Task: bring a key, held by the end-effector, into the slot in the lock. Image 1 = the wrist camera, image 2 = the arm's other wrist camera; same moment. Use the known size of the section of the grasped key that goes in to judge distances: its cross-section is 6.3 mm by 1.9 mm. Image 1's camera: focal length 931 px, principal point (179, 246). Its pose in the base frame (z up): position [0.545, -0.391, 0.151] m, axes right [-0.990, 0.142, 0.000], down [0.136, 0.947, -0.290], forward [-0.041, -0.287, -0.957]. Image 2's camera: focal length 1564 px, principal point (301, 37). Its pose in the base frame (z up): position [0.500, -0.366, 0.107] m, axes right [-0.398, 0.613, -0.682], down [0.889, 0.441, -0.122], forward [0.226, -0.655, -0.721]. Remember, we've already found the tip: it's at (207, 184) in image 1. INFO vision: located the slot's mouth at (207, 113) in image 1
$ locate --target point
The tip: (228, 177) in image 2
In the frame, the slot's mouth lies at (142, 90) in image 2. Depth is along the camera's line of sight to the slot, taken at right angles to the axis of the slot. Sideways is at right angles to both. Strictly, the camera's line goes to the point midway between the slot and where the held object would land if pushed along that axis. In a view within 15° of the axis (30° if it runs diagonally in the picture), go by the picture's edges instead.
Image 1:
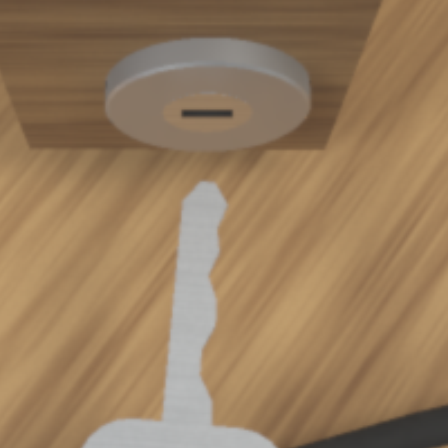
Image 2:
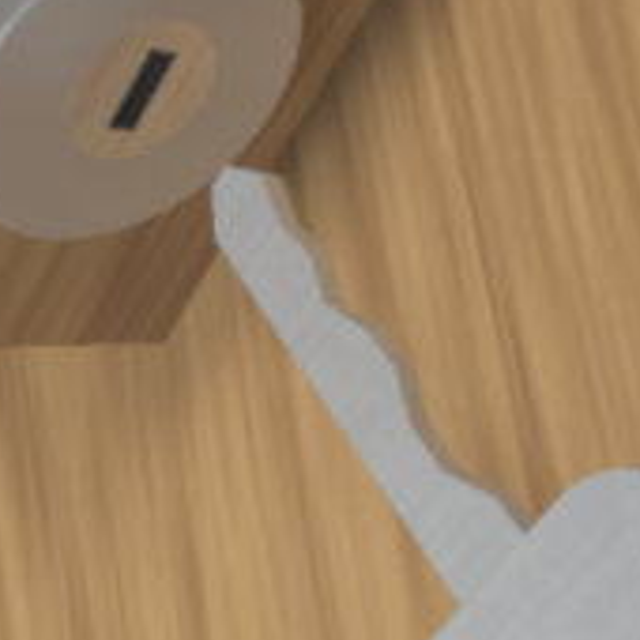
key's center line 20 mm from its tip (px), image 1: (195, 329)
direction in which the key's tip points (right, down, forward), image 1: [0.09, -0.95, 0.28]
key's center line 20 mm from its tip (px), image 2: (386, 403)
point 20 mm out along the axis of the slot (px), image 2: (295, 274)
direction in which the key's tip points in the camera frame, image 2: [-0.51, -0.63, 0.58]
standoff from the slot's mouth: 10 mm
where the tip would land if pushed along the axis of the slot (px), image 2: (156, 92)
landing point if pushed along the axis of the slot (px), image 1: (207, 117)

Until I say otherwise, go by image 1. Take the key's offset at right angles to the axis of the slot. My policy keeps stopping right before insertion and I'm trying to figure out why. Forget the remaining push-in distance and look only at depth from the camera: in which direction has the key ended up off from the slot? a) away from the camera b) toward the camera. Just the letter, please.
a

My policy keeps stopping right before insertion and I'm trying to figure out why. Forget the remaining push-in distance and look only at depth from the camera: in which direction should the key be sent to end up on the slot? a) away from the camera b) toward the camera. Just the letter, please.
b

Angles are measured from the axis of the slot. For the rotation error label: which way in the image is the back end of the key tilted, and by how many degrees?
Left, 5°
